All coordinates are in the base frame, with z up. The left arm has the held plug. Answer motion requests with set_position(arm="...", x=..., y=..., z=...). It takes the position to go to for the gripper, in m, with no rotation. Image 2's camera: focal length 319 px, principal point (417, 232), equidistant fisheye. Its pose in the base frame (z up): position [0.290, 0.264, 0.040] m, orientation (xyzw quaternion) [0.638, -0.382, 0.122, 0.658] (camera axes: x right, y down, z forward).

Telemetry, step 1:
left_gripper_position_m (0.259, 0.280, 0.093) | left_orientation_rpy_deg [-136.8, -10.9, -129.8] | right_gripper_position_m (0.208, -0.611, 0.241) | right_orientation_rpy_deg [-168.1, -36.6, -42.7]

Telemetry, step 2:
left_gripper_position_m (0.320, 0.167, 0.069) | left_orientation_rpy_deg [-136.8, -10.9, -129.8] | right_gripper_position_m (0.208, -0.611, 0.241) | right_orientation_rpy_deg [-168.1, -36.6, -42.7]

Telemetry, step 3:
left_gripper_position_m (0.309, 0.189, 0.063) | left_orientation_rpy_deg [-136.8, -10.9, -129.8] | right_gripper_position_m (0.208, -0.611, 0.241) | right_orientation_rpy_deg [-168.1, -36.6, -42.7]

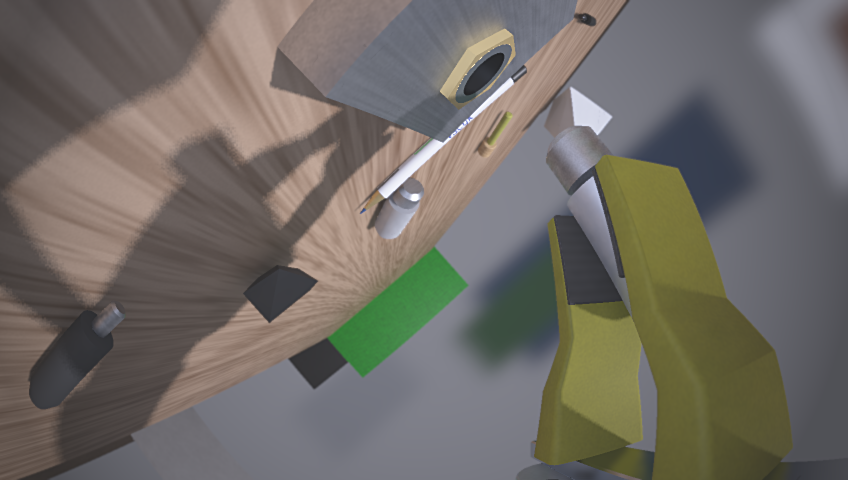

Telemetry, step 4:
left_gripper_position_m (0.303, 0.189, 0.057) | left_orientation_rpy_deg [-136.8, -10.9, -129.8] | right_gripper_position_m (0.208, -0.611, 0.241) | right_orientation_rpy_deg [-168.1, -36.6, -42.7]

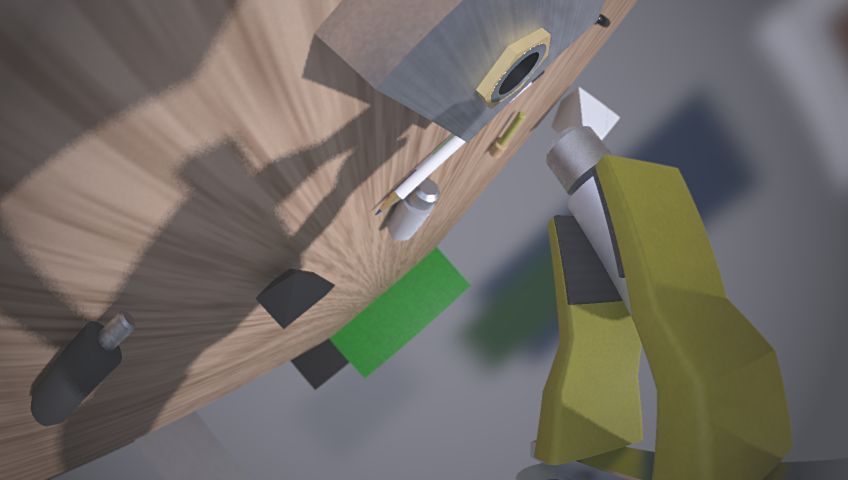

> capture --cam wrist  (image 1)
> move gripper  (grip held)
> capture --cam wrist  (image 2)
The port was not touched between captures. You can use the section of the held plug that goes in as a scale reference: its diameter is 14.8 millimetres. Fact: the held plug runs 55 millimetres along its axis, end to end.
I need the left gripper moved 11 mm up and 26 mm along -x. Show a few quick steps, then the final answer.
Now at (0.303, 0.189, 0.057)
Move by (-0.026, 0.000, 0.011)
x: 0.303 - 0.026 = 0.277
y: 0.189 + 0.000 = 0.189
z: 0.057 + 0.011 = 0.068
Answer: set_position(arm="left", x=0.277, y=0.189, z=0.068)
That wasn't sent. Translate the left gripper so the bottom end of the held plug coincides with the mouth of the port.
set_position(arm="left", x=0.307, y=0.190, z=0.037)
